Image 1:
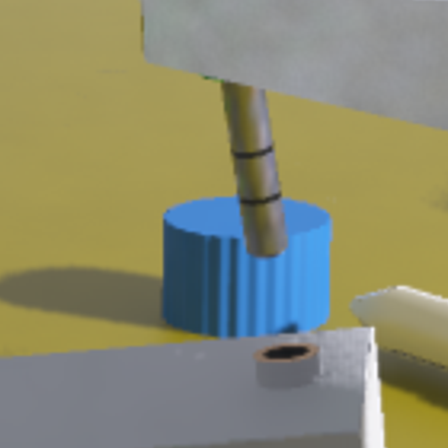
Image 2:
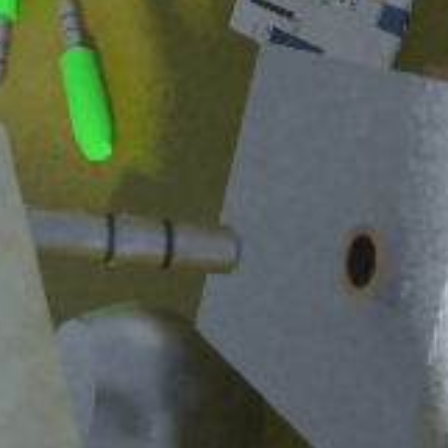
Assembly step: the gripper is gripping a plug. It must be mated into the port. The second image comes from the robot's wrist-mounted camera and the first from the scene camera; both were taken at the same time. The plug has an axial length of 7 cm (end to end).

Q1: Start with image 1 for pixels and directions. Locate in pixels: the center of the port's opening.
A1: (286, 352)
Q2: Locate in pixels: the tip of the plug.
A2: (268, 252)
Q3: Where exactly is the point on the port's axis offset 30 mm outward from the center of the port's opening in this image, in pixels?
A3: (267, 161)
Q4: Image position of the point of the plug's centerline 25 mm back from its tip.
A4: (244, 97)
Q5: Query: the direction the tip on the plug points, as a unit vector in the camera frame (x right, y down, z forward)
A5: [0.10, 0.94, 0.32]
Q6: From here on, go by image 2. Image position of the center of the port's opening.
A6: (361, 261)
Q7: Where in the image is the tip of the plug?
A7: (234, 250)
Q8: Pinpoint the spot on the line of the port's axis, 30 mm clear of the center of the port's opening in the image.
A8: (141, 213)
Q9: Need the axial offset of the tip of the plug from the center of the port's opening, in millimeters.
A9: 16.4 mm
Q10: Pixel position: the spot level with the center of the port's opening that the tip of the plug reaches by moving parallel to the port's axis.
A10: (353, 275)
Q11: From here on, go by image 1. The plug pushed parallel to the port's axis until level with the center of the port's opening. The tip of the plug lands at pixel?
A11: (278, 357)
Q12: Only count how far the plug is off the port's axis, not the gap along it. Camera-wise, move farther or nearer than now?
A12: Farther
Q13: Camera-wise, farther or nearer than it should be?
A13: Nearer
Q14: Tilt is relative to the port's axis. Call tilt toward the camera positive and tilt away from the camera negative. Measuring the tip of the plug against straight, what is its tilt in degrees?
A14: -6.8°
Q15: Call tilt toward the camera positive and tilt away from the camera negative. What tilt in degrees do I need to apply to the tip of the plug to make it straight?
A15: +6.8°
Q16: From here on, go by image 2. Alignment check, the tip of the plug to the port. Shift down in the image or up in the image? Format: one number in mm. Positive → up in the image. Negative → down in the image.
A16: 2.1
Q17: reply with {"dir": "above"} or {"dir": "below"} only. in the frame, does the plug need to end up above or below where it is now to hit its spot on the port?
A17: {"dir": "above"}
